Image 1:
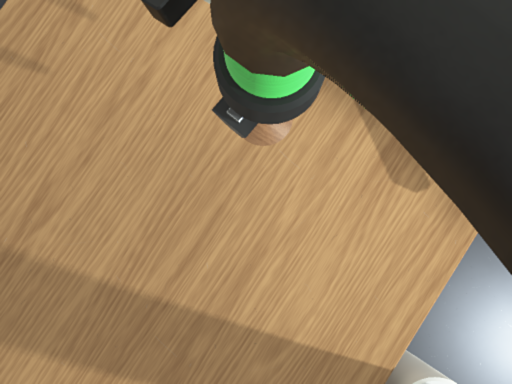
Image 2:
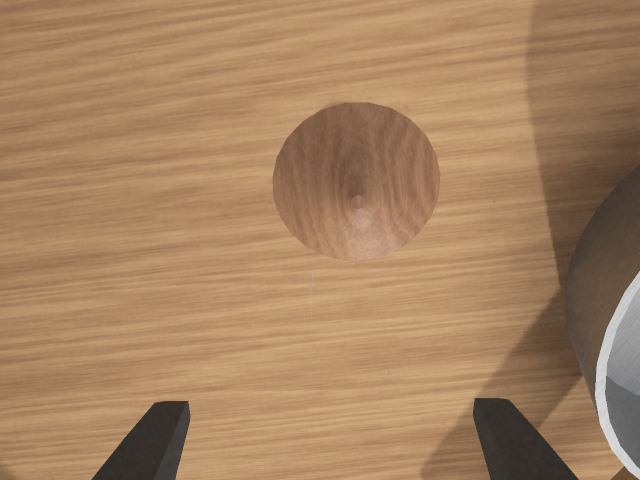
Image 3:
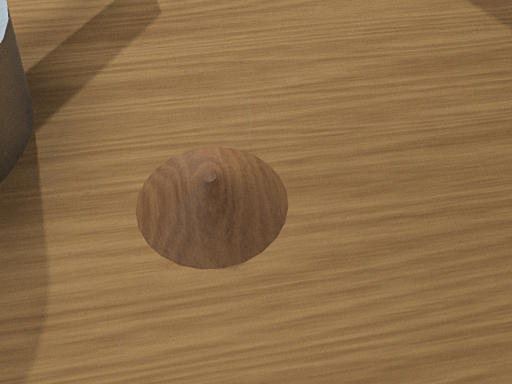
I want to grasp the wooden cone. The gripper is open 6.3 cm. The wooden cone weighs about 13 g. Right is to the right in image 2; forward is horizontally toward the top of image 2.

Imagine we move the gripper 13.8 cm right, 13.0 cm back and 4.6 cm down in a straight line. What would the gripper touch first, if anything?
Nothing
